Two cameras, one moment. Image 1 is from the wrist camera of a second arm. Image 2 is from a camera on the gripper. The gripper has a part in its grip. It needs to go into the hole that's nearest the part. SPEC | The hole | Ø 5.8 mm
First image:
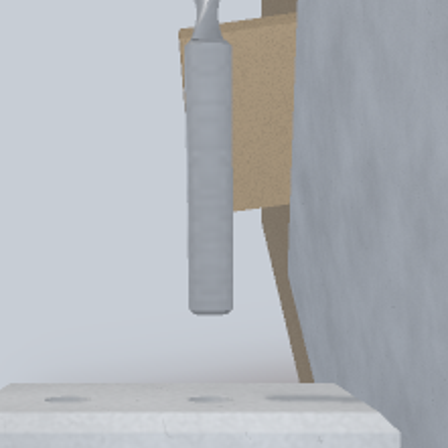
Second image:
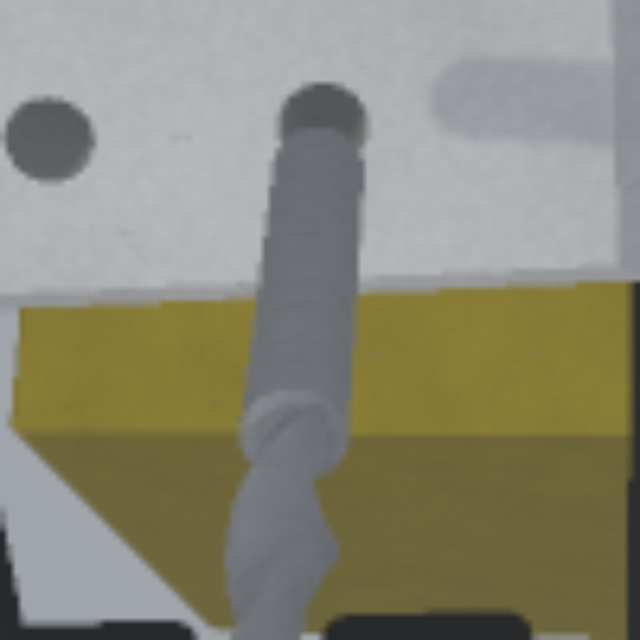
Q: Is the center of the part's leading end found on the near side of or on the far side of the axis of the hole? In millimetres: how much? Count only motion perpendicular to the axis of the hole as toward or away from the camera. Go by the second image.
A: 1.5 mm to the near side

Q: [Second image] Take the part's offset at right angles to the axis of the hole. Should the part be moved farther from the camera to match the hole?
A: Yes

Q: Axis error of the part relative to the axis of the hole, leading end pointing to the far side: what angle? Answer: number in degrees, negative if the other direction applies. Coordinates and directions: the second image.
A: -5.3

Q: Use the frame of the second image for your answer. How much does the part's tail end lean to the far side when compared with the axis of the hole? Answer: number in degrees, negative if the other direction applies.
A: 5.3
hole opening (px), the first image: (210, 399)
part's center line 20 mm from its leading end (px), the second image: (303, 331)
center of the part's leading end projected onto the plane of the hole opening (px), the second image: (323, 104)

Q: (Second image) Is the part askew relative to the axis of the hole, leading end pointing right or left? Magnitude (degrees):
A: 0.6° right
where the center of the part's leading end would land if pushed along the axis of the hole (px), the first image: (210, 398)
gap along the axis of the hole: 10.5 mm
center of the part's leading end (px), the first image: (211, 313)
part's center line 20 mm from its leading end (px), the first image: (209, 143)
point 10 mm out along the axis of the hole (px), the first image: (210, 317)
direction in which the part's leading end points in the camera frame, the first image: [0.02, 0.97, 0.23]
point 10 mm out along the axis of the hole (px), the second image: (319, 184)
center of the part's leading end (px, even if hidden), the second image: (319, 164)
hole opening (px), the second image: (323, 126)
